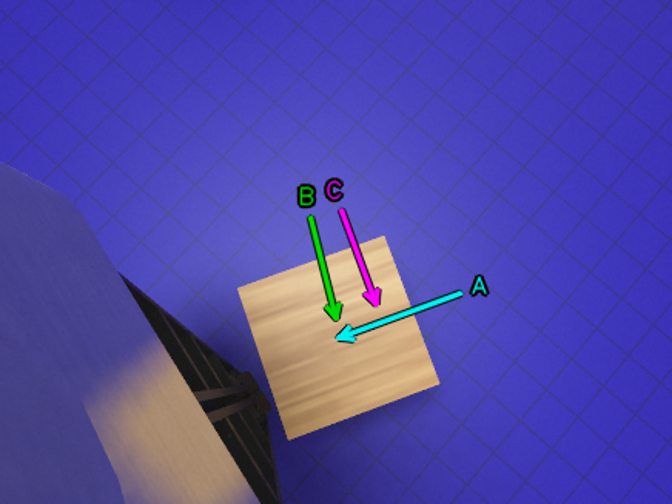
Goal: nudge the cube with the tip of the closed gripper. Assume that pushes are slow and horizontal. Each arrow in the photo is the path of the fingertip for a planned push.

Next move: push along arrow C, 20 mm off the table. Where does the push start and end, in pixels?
From (341, 210) to (375, 303)

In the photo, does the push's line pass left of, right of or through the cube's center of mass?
Right of it

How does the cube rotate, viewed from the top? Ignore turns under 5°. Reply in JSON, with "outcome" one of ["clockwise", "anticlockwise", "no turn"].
{"outcome": "clockwise"}
